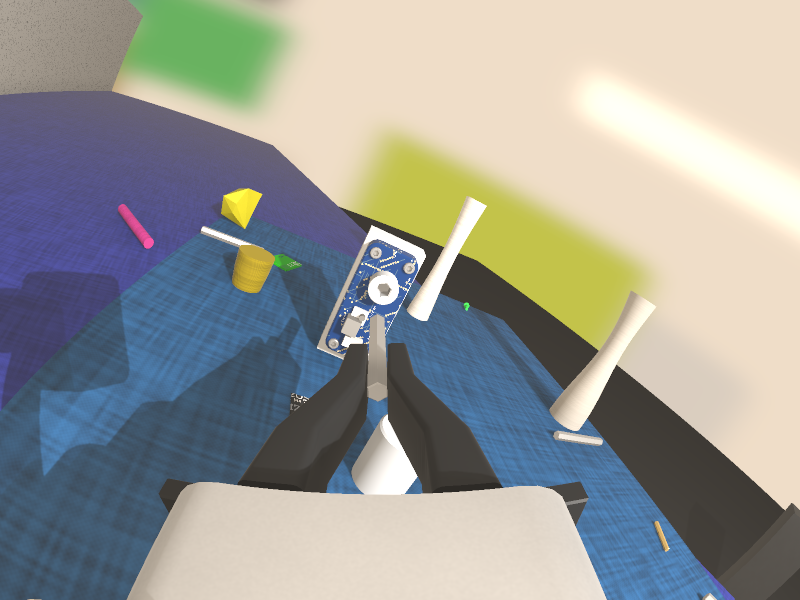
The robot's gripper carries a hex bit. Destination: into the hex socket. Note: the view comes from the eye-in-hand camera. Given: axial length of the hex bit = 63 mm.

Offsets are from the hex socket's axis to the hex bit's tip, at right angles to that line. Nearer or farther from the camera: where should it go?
nearer
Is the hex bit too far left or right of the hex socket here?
left
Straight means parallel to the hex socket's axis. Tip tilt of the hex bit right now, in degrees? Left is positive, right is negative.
+1.6°
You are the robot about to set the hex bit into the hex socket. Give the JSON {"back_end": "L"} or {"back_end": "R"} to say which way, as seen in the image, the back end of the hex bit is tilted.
{"back_end": "R"}
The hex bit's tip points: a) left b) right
a
